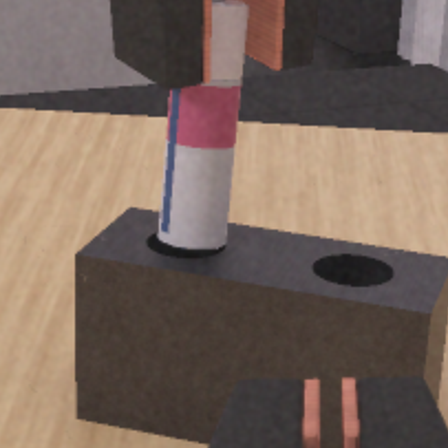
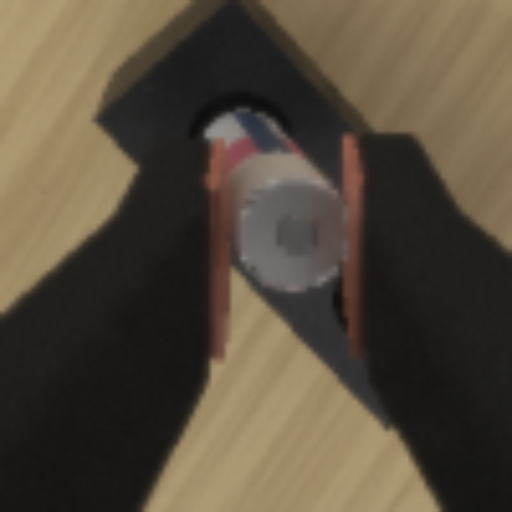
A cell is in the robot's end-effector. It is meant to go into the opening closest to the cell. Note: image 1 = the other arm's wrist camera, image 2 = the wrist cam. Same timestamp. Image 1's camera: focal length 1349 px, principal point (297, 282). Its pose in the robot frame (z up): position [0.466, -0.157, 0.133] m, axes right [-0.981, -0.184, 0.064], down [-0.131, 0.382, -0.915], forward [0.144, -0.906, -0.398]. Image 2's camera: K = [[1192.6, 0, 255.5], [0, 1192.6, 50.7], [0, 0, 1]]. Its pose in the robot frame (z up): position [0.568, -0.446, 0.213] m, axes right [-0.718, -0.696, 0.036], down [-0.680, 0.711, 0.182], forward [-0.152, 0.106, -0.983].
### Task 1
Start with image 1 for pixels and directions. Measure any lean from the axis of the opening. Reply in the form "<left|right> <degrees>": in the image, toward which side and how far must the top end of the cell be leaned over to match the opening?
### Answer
left 3
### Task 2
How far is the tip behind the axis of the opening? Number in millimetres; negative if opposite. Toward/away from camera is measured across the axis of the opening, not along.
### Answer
-1.1
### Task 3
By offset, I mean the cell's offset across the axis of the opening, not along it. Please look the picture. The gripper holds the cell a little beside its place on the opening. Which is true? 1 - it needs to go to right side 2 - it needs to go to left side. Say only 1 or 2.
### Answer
2
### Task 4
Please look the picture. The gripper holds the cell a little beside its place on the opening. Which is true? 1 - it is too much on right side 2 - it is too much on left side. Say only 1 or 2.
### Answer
1
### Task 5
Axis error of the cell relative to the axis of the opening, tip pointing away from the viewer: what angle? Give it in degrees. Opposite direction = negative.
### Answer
-7
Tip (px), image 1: (191, 240)
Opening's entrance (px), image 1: (186, 242)
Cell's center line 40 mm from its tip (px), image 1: (209, 50)
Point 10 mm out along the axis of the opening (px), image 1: (187, 198)
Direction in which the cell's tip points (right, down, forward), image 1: [-0.11, 0.95, 0.29]
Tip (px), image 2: (242, 153)
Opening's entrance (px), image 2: (239, 143)
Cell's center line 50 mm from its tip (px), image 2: (295, 234)
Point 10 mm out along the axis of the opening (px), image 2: (241, 159)
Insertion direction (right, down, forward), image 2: [-0.04, -0.18, 0.98]
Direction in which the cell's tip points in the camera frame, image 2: [-0.14, -0.11, 0.98]
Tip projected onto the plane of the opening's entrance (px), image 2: (242, 152)
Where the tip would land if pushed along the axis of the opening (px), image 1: (191, 245)
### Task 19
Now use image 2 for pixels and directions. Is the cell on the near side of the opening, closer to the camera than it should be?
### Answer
No
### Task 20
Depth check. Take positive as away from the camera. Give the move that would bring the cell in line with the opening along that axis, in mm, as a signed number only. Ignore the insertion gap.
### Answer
-1.6
